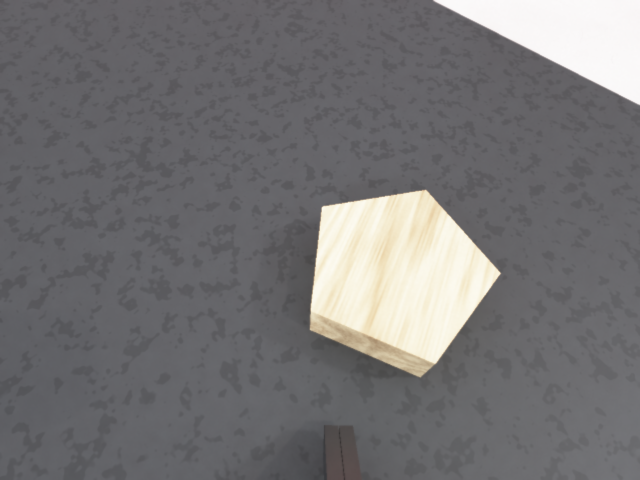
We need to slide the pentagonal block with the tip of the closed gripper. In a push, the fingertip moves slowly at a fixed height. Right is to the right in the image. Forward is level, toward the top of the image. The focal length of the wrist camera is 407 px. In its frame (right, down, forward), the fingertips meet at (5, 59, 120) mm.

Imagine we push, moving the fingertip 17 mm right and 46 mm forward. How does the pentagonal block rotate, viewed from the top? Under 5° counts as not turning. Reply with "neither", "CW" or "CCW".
neither

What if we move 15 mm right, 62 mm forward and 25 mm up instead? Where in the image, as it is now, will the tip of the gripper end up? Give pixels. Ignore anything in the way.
(385, 218)
